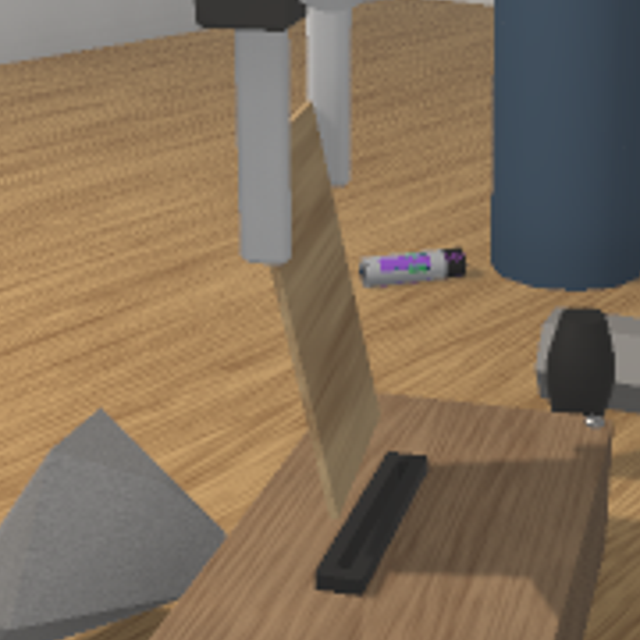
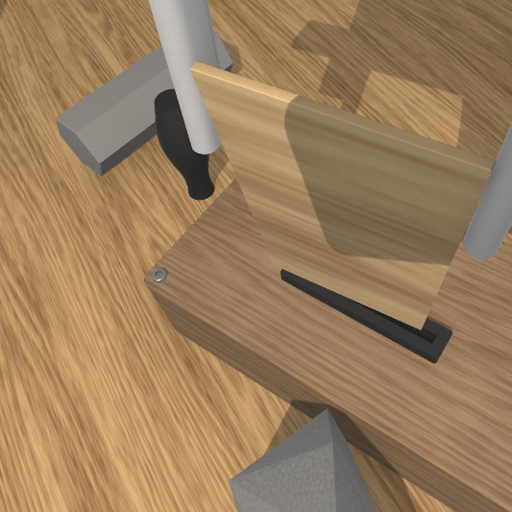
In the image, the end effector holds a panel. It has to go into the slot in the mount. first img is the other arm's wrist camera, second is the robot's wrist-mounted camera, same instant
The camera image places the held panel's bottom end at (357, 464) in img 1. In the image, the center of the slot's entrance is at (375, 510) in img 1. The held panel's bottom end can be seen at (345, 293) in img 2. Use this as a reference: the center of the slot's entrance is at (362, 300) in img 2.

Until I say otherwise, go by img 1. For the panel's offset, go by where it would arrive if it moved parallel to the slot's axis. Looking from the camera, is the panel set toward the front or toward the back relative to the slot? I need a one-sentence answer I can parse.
It is set toward the back.
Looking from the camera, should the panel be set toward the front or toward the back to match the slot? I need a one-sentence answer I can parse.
It should be set toward the front.
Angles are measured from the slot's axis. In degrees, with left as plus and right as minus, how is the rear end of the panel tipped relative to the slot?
+10°
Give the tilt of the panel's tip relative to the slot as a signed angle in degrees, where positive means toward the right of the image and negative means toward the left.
+10°
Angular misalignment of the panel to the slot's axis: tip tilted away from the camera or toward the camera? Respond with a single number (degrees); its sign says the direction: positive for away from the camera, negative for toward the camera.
-1
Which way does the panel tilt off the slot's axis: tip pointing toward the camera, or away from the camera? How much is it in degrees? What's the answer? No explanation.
toward, 1 degree
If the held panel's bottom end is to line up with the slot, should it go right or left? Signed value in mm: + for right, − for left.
4.5
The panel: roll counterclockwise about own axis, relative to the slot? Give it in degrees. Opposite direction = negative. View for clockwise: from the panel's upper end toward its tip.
5
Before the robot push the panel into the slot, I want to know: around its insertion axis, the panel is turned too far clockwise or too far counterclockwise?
Too far counterclockwise
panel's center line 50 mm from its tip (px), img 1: (316, 284)
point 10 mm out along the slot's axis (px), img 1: (375, 475)
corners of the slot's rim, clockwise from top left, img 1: (397, 459), (410, 461), (349, 569), (335, 567)
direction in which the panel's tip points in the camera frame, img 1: [0.18, 0.91, 0.36]
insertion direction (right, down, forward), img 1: [0.00, 0.93, 0.37]
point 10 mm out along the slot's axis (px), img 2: (364, 286)
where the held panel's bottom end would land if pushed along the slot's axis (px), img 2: (344, 308)
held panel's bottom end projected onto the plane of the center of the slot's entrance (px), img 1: (358, 500)
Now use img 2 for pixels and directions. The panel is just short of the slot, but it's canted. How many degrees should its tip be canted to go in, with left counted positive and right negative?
+2°
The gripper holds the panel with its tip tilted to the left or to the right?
The tip is tilted to the right.
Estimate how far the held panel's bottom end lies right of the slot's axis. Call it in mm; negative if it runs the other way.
-5.9
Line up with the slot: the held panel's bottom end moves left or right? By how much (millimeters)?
right, 5.9 mm
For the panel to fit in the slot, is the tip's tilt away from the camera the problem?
Yes
